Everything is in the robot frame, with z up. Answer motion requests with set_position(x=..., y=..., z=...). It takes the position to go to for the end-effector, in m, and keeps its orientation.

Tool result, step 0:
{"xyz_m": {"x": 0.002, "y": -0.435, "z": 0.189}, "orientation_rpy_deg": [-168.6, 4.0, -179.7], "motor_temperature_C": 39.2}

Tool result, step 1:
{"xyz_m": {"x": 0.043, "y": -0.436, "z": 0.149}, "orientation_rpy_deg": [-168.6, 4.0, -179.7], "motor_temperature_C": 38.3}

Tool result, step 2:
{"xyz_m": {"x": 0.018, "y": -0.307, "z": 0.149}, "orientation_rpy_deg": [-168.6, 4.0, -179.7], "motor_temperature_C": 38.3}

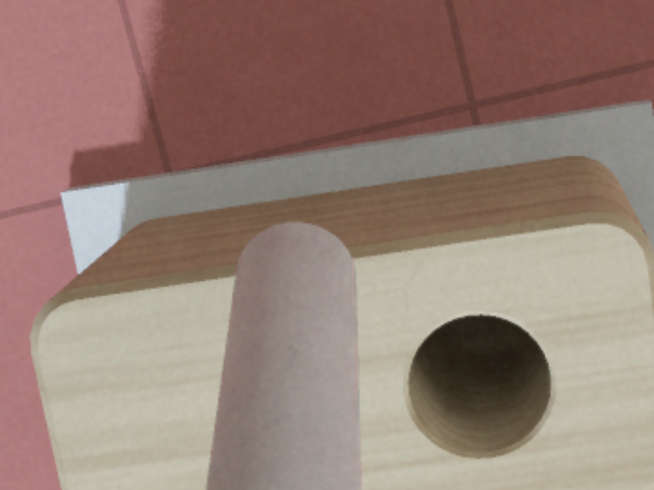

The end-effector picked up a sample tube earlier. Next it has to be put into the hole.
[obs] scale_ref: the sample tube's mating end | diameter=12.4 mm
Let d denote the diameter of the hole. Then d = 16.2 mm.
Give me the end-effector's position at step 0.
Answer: {"x": 0.002, "y": -0.435, "z": 0.189}

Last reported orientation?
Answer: [-168.6, 4.0, -179.7]
